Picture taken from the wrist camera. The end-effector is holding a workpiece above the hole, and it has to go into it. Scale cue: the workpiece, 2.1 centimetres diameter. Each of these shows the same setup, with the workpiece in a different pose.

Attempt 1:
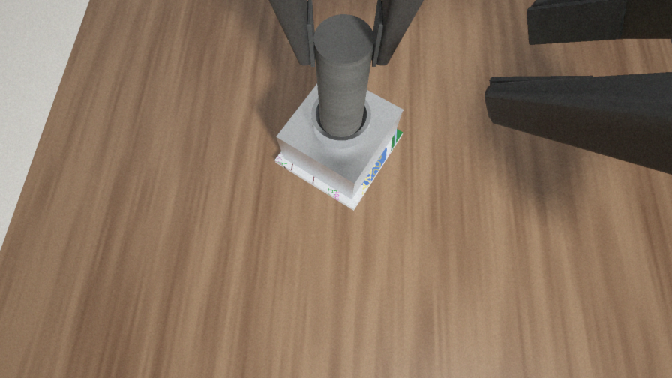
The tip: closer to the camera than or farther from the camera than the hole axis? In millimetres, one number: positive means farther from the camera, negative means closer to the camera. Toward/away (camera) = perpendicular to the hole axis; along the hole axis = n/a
-2.9
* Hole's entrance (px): (341, 113)
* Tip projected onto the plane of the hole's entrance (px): (341, 118)
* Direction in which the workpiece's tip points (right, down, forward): [0.00, 0.30, 0.95]

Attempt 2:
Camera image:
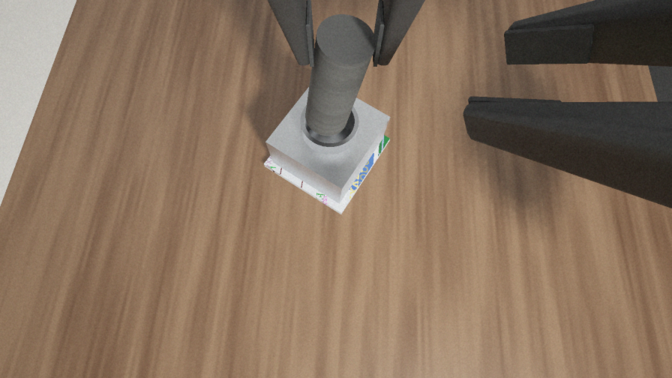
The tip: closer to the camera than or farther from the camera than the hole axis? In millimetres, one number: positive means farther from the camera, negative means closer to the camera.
-1.2
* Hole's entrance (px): (329, 120)
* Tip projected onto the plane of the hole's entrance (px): (326, 122)
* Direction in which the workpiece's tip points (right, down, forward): [-0.15, 0.29, 0.94]

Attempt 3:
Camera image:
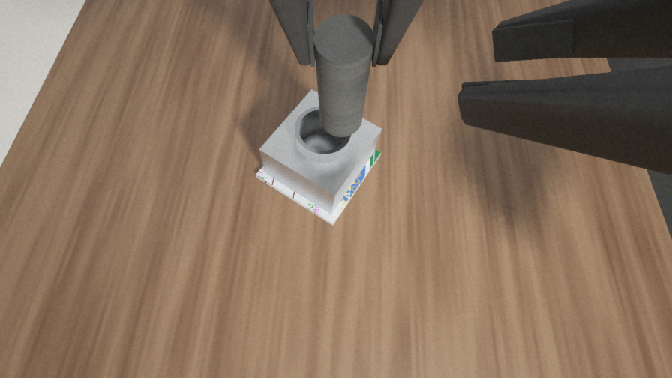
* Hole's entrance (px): (323, 129)
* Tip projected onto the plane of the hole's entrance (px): (339, 130)
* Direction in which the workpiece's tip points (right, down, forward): [0.00, 0.30, 0.95]

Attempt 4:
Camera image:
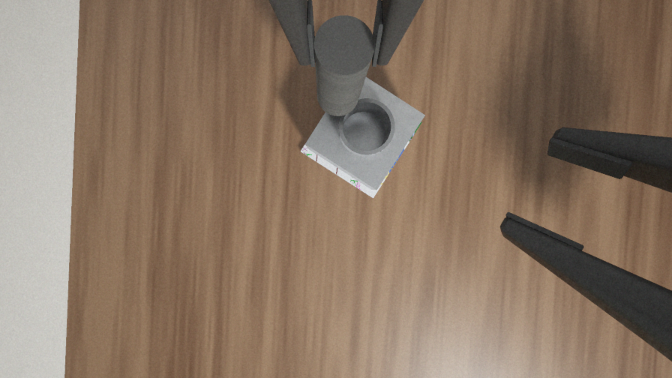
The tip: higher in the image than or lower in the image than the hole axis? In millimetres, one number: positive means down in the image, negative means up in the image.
-13.9
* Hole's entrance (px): (366, 126)
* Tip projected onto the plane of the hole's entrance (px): (337, 100)
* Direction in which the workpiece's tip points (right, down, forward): [-0.03, 0.04, 1.00]

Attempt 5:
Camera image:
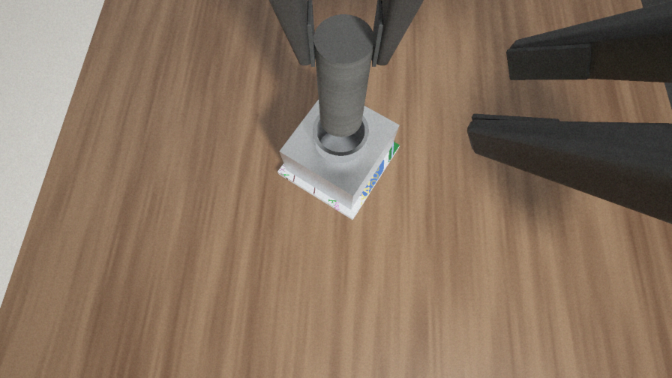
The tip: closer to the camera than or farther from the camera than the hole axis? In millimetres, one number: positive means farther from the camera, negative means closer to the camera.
0.0
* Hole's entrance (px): (340, 130)
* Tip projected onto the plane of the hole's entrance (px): (340, 130)
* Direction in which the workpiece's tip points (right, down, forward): [0.00, 0.30, 0.95]

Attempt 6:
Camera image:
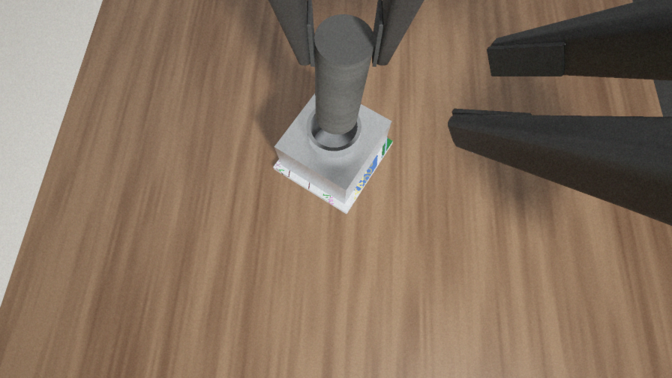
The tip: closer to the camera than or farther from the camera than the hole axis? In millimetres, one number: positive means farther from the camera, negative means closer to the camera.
-2.7
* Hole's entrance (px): (333, 125)
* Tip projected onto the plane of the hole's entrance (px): (336, 130)
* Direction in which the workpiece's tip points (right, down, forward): [-0.05, 0.27, 0.96]

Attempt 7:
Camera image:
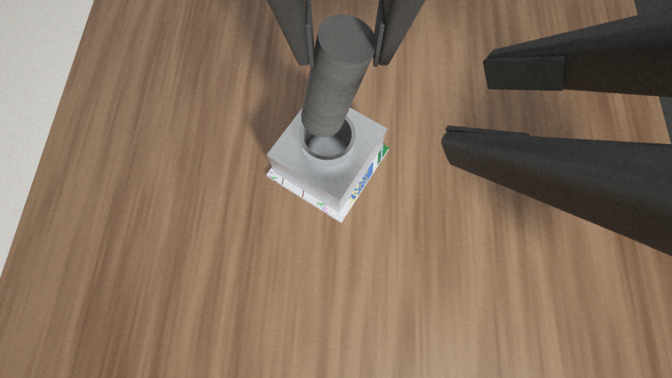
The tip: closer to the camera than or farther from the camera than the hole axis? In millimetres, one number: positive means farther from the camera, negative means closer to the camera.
+2.0
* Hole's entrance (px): (327, 133)
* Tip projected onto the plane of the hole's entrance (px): (322, 130)
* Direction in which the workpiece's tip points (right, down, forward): [-0.20, 0.31, 0.93]

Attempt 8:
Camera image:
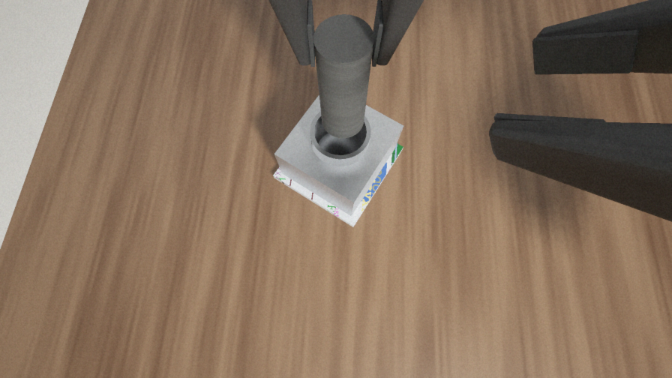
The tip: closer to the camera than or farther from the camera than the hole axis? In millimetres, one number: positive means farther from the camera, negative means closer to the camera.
+6.3
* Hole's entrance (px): (340, 131)
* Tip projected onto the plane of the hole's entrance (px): (342, 119)
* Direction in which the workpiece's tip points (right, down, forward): [0.02, 0.32, 0.95]
